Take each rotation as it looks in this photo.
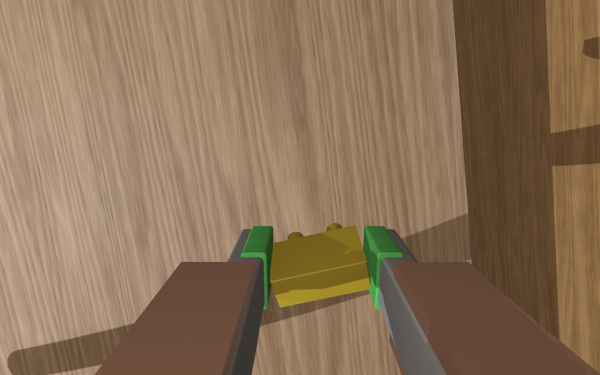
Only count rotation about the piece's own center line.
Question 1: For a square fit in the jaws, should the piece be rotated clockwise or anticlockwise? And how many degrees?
Clockwise, 13 degrees
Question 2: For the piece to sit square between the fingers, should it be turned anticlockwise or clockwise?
Clockwise
